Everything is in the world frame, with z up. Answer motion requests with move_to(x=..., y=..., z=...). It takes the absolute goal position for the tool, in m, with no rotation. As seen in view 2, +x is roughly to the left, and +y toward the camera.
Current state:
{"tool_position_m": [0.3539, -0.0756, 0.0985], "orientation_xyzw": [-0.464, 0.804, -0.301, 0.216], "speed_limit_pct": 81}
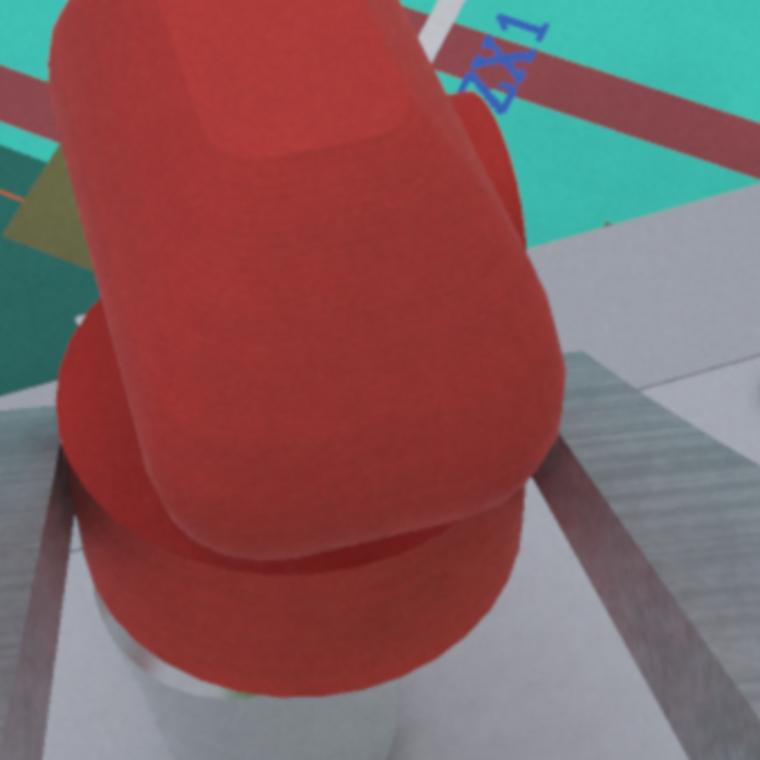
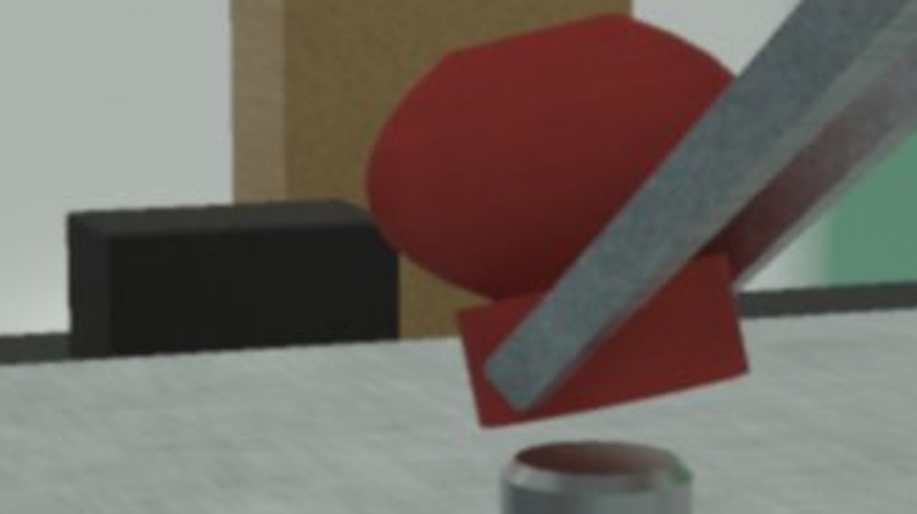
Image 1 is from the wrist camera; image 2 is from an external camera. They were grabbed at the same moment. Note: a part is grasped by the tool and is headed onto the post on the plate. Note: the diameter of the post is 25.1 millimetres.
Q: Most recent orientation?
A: [-0.464, 0.804, -0.301, 0.216]
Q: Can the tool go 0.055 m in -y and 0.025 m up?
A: move_to(x=0.3539, y=-0.1306, z=0.1235)
